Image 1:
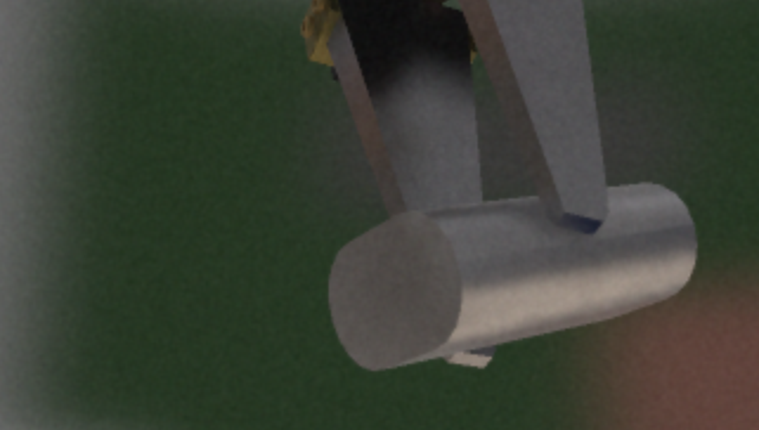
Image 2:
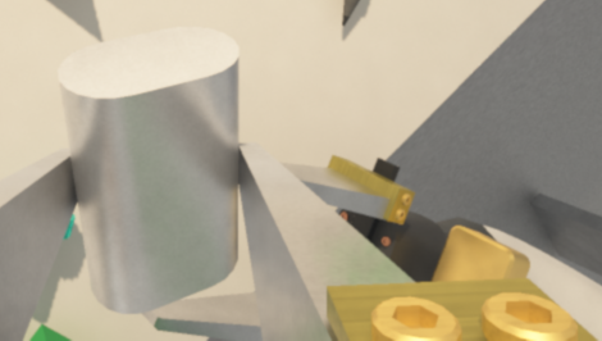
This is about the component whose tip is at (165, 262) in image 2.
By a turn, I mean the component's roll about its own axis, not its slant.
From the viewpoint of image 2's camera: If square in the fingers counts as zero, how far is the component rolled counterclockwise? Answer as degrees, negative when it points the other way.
23
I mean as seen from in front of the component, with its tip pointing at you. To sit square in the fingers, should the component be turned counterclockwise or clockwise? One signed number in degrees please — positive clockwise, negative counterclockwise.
-23
